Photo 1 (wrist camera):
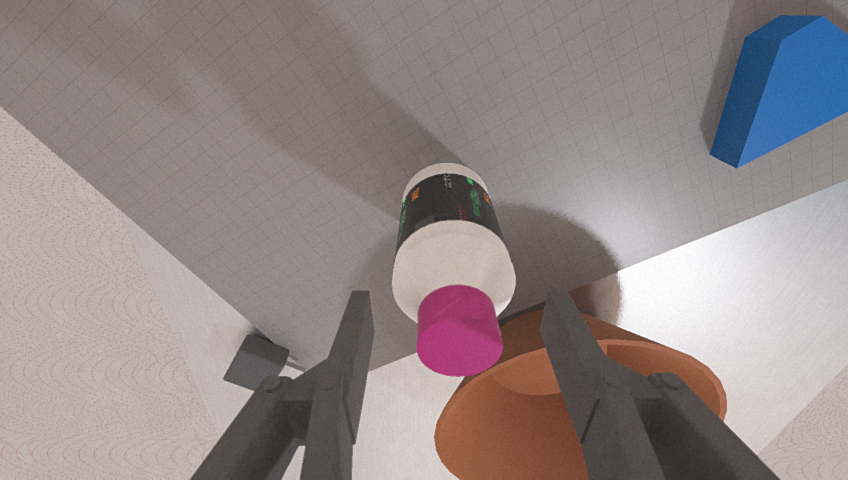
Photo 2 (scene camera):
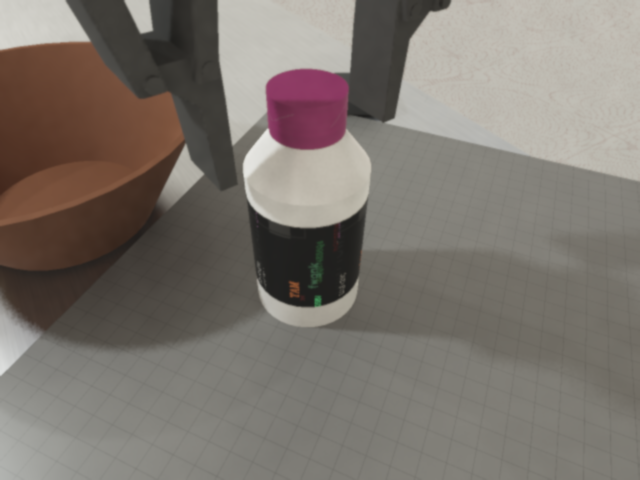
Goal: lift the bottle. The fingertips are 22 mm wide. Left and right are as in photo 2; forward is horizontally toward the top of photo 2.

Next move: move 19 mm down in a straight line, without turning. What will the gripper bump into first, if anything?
Nothing
